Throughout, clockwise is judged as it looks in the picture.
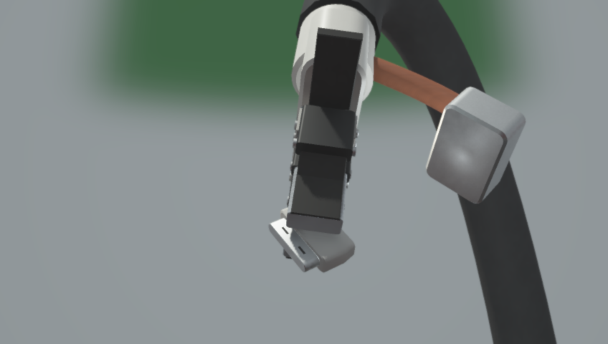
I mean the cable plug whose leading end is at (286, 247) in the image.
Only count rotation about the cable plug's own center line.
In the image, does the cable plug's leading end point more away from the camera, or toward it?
Toward

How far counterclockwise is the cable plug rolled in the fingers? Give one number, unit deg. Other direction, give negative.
6

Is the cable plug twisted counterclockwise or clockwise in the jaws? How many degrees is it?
6° counterclockwise
